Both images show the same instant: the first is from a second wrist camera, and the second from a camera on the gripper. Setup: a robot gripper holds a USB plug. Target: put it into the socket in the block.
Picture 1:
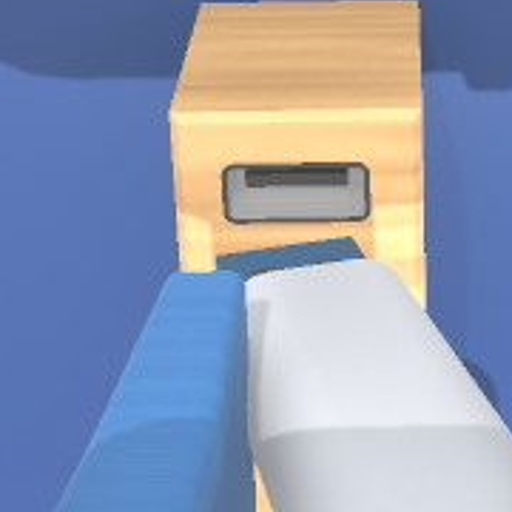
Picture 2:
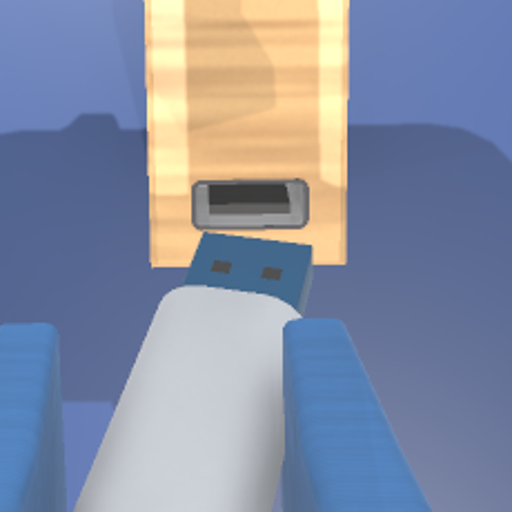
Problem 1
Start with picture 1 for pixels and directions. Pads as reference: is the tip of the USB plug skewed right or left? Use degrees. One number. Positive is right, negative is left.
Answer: -15
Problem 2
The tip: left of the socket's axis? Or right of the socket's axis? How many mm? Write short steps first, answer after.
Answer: Tip at (285, 269), socket at (296, 193)
Gap along the axis ≈ 12.6 mm
Pushed straight in, it lands at (295, 191)
Its miss has a component of 1.4 px left
Scale that way ≈ 10.71 px/mm
Offset = 1.4 / 10.71 = 0.1 mm
Answer: left, 0.1 mm
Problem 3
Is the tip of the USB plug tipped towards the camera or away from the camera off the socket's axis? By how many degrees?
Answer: away, 14°
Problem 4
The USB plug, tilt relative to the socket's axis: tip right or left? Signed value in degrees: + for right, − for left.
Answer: -13
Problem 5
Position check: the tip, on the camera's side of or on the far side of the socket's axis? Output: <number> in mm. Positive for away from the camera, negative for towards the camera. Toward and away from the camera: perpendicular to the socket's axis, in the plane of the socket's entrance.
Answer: -0.2
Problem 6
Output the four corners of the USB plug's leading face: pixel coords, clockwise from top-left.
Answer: (214, 254), (352, 234), (355, 285), (217, 305)
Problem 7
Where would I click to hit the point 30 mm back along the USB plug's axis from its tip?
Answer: (370, 434)
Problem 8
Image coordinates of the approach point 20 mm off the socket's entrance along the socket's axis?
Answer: (280, 324)
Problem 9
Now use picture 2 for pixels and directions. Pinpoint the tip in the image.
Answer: (258, 253)
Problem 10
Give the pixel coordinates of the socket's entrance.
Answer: (250, 204)
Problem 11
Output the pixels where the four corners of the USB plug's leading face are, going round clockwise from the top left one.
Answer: (203, 230), (313, 243), (313, 278), (204, 263)
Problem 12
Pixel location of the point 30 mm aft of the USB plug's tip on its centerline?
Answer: (188, 469)
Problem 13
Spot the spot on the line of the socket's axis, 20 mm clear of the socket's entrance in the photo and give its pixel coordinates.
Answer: (261, 284)
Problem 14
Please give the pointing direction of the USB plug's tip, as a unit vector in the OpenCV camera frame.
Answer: [0.26, -0.41, 0.88]
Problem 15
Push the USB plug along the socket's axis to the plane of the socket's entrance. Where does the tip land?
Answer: (251, 206)
